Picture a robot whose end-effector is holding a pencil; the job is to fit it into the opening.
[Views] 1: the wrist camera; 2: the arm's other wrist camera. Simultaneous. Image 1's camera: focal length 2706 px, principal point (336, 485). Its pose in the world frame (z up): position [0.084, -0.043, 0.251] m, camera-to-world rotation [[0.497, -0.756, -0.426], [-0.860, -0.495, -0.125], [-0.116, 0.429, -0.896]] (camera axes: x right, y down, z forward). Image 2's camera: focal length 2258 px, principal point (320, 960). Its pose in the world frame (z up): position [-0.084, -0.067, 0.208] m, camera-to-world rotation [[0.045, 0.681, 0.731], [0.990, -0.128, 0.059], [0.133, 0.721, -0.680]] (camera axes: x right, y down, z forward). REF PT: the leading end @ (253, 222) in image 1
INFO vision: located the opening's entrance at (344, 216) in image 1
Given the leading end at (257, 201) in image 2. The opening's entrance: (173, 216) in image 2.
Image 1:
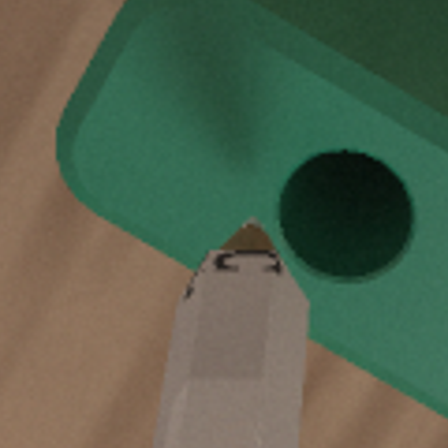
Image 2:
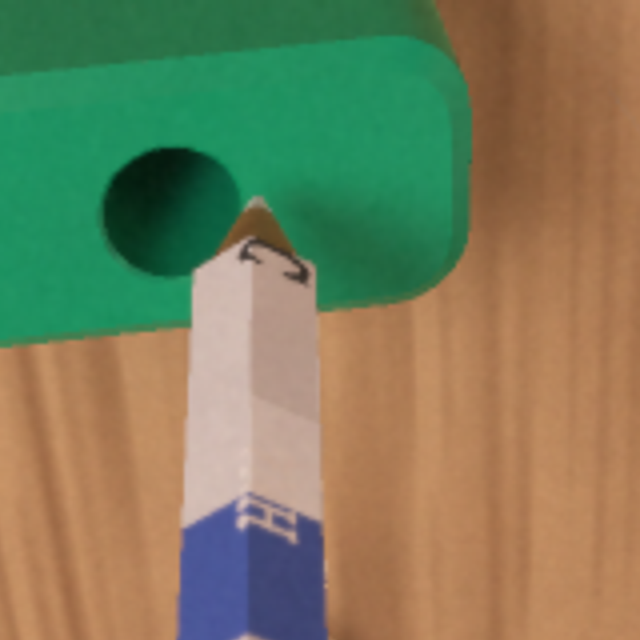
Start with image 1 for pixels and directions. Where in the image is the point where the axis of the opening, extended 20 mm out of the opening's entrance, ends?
(314, 306)
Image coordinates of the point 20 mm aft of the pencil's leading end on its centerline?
(239, 334)
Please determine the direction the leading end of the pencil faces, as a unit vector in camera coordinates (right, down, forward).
[0.02, -0.50, 0.87]
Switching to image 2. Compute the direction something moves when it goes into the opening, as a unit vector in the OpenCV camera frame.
[-0.13, -0.72, 0.68]
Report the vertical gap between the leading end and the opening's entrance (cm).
0.44
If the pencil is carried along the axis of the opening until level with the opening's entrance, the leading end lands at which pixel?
(250, 174)
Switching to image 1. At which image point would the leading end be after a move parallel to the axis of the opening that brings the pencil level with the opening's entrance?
(260, 204)
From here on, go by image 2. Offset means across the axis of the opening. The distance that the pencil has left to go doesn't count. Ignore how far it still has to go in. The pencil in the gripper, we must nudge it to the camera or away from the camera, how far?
Away from the camera, 2.1 mm.
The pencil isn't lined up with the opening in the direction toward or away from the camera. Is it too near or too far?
Too near
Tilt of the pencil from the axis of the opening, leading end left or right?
Right
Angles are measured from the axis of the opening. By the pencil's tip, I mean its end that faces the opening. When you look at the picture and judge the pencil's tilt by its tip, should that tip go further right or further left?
The tip should go further left.
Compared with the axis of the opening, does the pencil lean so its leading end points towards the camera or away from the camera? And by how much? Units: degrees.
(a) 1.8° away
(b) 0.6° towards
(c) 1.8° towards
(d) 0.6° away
a
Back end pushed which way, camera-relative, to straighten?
Away from the camera.
